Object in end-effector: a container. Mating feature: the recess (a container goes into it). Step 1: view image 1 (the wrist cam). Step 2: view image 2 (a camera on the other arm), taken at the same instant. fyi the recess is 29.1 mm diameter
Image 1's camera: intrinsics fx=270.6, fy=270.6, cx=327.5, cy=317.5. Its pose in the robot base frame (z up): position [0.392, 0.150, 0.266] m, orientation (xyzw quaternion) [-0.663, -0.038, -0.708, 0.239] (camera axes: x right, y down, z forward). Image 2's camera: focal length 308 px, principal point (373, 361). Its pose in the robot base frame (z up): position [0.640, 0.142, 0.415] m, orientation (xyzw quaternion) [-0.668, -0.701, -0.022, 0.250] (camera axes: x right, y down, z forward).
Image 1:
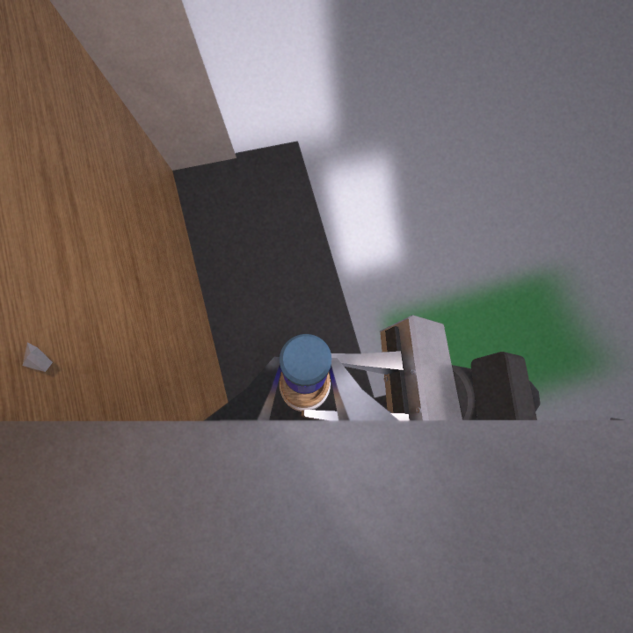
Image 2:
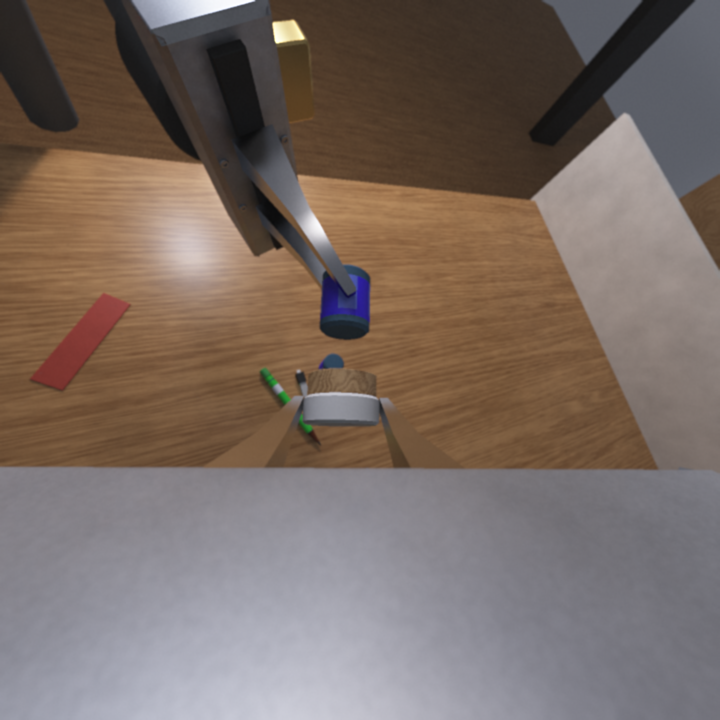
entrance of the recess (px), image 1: (305, 380)
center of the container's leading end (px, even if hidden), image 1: (305, 372)
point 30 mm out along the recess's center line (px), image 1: (305, 370)
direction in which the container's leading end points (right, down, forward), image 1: [-0.08, 0.41, 0.91]
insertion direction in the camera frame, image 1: [-0.08, 0.41, 0.91]
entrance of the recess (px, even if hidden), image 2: (342, 376)
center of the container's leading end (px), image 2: (344, 333)
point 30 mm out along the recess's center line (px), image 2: (344, 324)
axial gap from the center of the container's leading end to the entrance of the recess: 24.6 mm
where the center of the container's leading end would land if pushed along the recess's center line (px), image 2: (342, 376)
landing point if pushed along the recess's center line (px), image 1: (305, 380)

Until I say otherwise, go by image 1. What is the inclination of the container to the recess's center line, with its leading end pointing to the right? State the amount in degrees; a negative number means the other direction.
0
